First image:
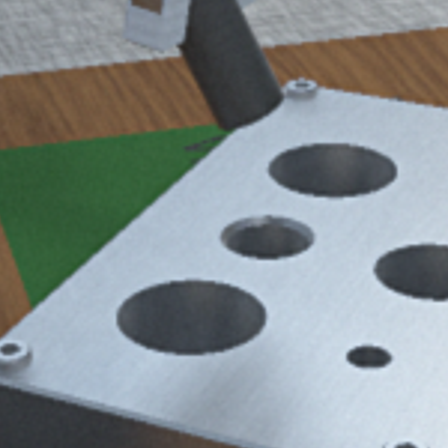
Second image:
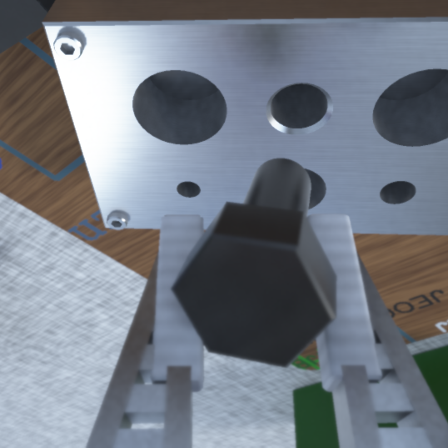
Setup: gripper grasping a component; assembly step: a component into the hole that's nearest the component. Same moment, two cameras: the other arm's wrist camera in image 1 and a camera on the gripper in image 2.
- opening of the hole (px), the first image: [267, 237]
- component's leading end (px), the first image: [251, 110]
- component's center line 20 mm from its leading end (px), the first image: [199, 8]
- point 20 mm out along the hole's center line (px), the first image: [267, 133]
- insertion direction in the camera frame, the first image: [0.02, 0.91, 0.42]
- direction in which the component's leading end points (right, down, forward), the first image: [0.44, 0.83, 0.35]
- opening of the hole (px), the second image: [299, 110]
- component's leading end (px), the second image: [281, 185]
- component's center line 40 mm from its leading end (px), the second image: [251, 298]
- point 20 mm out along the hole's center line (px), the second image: [305, 165]
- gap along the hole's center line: 27 mm
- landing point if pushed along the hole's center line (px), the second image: [277, 108]
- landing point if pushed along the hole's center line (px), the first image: [251, 249]
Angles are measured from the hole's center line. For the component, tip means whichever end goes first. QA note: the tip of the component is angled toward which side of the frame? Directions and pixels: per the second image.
Right
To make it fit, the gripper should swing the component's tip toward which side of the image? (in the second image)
Left
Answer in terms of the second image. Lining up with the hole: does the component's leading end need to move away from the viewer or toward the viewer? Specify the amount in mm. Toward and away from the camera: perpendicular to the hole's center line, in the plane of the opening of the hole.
away, 1 mm
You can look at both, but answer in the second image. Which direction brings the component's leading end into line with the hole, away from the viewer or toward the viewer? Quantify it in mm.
away, 1 mm
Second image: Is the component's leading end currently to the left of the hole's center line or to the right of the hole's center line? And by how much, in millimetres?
left, 5 mm
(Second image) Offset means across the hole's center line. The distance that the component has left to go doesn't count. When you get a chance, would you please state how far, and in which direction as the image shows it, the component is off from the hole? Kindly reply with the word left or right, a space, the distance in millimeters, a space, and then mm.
left 5 mm
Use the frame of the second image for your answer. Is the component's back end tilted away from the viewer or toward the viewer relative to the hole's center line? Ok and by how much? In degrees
toward, 24°
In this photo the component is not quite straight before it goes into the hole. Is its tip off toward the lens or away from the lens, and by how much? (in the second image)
Away from the lens, 24°
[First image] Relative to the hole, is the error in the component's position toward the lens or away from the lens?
Toward the lens
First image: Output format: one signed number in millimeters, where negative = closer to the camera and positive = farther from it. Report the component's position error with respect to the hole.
-5
